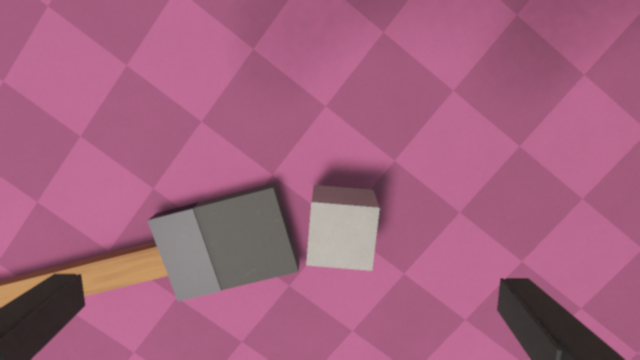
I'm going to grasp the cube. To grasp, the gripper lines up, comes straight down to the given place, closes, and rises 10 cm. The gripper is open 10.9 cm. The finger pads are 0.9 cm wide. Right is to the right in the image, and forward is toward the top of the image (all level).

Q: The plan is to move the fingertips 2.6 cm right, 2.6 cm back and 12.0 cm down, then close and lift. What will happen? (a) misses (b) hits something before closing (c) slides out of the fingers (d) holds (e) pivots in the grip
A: d

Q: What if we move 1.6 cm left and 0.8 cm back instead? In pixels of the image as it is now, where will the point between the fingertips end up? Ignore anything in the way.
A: [228, 319]

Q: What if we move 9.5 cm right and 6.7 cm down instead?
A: [541, 214]

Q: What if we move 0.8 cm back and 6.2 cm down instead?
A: [302, 236]

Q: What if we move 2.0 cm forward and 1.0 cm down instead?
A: [291, 207]
